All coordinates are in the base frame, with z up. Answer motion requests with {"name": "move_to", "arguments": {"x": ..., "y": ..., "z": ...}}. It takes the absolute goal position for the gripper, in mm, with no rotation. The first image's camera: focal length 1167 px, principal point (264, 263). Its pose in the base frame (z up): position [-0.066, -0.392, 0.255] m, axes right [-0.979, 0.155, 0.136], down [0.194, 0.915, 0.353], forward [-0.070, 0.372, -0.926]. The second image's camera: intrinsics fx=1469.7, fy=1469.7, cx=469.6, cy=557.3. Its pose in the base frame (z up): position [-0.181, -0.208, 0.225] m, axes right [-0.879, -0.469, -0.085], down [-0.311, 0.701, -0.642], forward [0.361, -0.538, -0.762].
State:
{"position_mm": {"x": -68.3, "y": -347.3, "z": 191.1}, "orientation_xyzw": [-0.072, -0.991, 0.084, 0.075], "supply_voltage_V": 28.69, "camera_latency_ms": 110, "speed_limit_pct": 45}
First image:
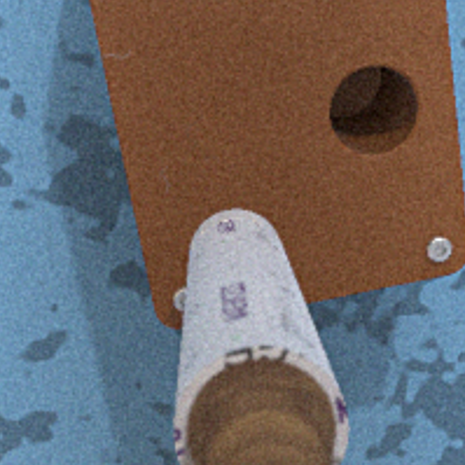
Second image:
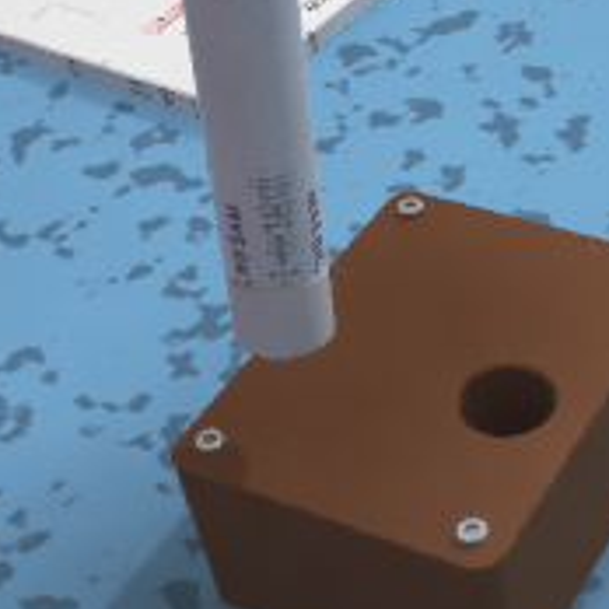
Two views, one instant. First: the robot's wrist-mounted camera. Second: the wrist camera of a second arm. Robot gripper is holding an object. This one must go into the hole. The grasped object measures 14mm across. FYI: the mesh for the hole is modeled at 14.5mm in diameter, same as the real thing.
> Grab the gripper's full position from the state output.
{"x": -68.3, "y": -347.3, "z": 191.1}

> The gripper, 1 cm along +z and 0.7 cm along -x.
{"name": "move_to", "arguments": {"x": -75.3, "y": -347.3, "z": 201.1}}

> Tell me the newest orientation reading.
[-0.072, -0.991, 0.084, 0.075]
